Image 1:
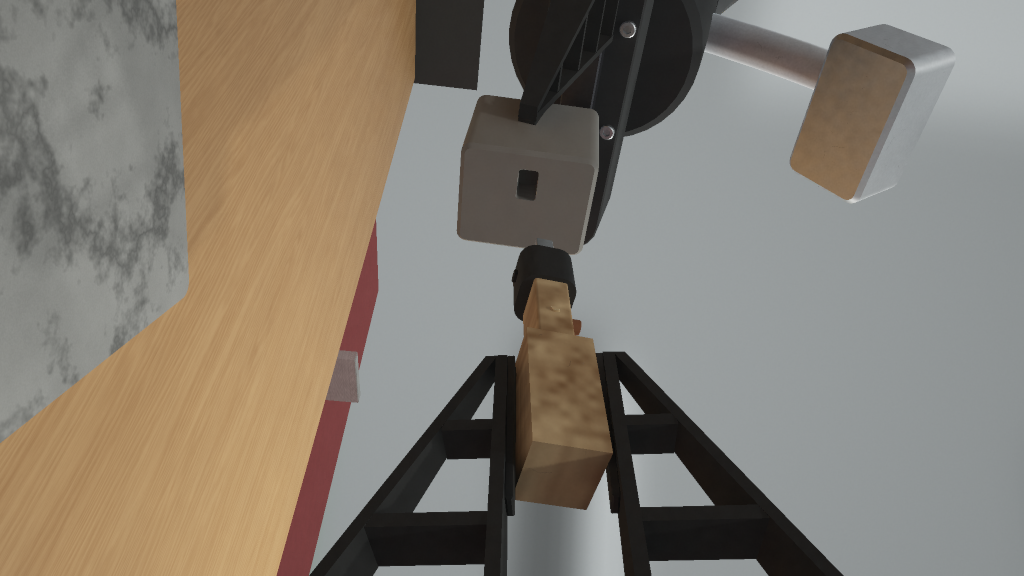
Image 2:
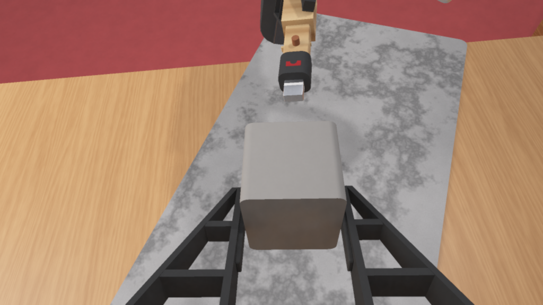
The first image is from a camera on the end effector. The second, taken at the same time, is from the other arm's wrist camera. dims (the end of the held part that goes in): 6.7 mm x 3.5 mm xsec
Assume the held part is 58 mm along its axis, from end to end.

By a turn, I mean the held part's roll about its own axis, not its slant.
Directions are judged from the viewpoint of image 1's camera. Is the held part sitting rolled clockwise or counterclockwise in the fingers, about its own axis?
clockwise
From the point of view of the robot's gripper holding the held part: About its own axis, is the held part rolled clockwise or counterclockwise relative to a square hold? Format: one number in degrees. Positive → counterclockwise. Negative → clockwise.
-17
